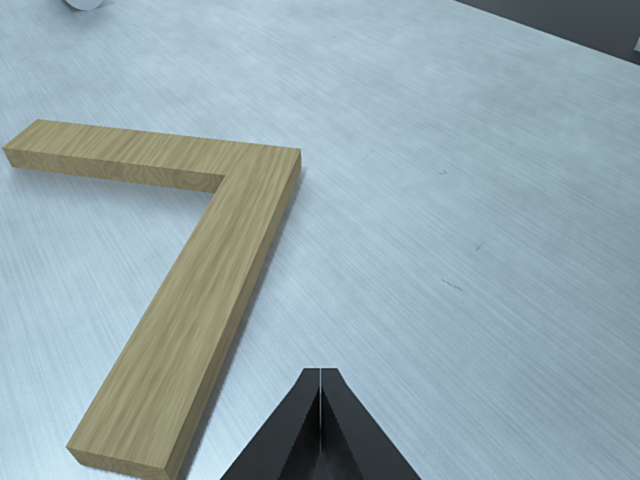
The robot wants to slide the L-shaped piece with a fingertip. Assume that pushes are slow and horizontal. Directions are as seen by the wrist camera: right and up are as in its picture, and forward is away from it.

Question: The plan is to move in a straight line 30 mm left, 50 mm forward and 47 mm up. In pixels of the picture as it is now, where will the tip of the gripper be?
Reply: (245, 240)

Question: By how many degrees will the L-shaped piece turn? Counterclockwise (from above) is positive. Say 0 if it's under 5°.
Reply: 0
